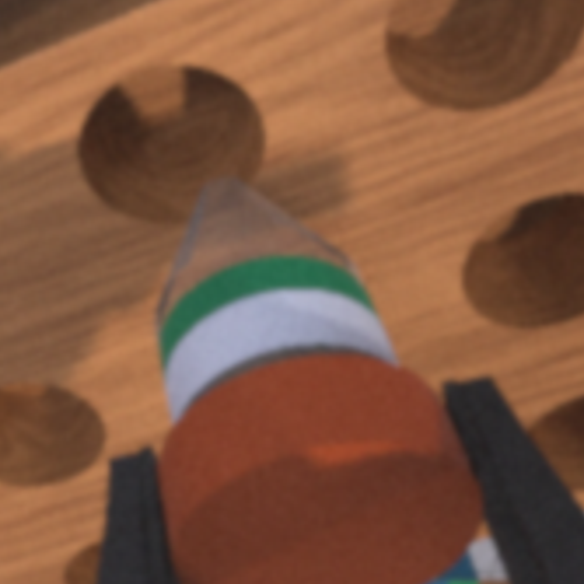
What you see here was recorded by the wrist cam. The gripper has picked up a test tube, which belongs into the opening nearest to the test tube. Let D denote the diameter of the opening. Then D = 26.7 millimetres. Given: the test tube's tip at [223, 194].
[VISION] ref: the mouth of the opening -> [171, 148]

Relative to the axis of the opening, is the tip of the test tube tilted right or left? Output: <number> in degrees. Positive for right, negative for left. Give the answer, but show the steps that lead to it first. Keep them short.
Tip at [223, 194]
50 mm back along its center line: [319, 513]
If it were straight, that would be at [290, 492]
The difference has a component of 25.7 px right
At about 10.5 px/mm, that's 25.7 / 10.5 = 2.4 mm
Its tail end leans asin(2.4 / 50) = 3° that way, so its tip points left
=> -3

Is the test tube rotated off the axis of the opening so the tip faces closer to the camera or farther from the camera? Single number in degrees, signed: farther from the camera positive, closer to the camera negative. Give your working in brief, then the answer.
If it were straight, the test tube would be seen about 36° from end-on
It's seen about 41° from end-on
Its tail end leans 41 - 36 = 5° farther from the camera, so its tip points closer to the camera
=> -5

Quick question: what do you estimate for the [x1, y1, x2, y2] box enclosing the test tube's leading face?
[200, 176, 246, 212]

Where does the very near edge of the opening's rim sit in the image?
[154, 66]

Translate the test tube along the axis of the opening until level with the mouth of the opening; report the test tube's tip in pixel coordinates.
[213, 150]

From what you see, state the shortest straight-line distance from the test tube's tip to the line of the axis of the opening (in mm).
6.0 mm
